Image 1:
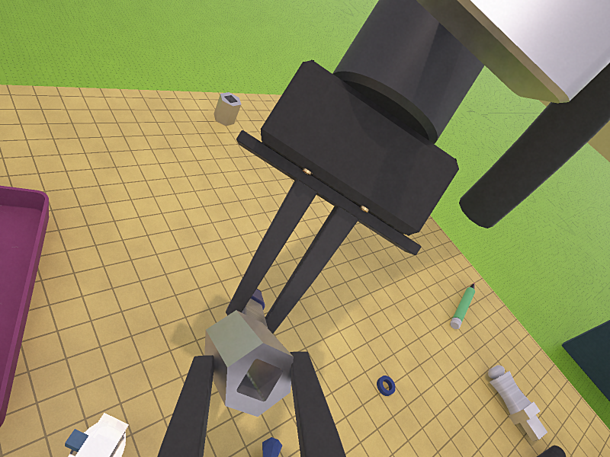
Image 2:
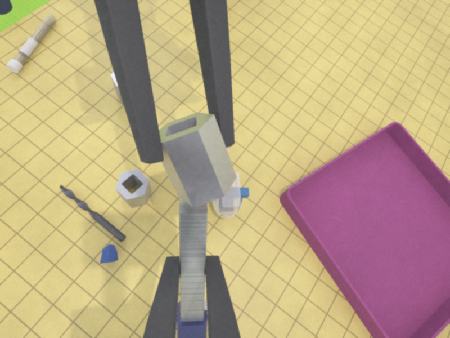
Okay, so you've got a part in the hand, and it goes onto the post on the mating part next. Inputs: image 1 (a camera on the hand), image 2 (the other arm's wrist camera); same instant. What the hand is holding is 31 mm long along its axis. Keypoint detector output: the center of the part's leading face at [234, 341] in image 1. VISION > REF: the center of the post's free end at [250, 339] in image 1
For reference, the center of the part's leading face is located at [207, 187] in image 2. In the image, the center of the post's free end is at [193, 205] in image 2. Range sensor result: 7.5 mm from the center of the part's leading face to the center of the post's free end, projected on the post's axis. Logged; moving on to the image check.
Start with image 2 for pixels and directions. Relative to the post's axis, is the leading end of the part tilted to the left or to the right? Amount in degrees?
right, 21.8°
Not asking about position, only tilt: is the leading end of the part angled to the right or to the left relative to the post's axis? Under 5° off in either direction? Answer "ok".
right
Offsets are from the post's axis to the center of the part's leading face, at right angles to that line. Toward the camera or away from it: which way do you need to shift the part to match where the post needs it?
Toward
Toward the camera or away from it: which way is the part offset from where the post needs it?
Away
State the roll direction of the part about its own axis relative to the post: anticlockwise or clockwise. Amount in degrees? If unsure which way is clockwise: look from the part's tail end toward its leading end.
anticlockwise, 0.3°
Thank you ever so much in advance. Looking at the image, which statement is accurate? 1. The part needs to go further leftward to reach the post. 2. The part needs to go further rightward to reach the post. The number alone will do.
1
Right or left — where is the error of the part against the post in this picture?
Right
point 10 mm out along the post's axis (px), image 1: [250, 345]
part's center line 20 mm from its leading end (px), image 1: [249, 365]
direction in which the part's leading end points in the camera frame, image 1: [-0.45, -0.19, 0.87]
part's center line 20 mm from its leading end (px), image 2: [191, 149]
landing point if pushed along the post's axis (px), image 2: [207, 201]
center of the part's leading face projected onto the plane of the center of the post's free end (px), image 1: [234, 337]
